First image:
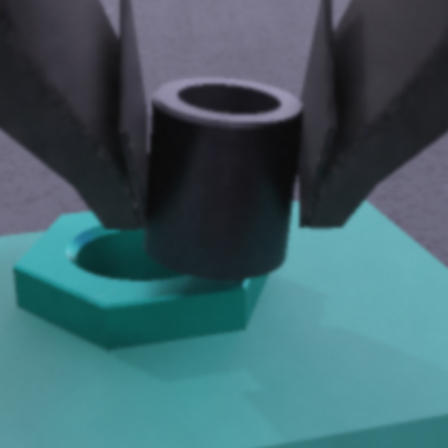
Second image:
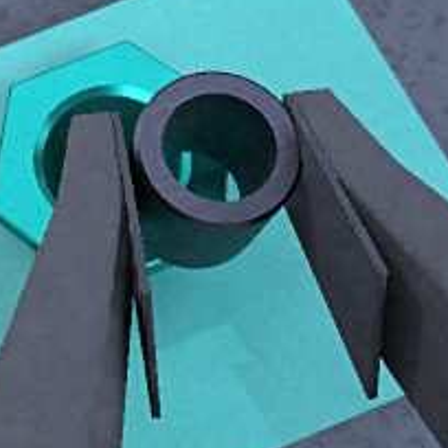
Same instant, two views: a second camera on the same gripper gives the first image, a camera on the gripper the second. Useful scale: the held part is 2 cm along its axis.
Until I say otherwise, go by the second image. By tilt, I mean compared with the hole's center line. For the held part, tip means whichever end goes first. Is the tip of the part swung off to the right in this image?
No.
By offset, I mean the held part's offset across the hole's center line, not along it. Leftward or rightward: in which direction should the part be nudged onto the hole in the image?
Leftward
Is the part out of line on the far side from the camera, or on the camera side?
On the camera side, 6.1 mm.
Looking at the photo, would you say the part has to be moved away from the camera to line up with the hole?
Yes
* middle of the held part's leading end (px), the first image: [215, 248]
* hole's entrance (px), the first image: [145, 247]
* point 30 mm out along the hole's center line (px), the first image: [137, 27]
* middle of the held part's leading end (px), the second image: [191, 198]
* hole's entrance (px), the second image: [111, 156]
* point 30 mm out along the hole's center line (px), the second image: [107, 62]
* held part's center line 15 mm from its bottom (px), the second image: [211, 160]
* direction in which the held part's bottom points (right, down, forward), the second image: [0.01, 0.38, 0.93]
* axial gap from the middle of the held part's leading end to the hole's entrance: 3.4 mm
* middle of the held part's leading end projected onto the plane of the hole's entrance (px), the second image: [189, 205]
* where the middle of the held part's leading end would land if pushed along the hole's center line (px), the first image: [215, 271]
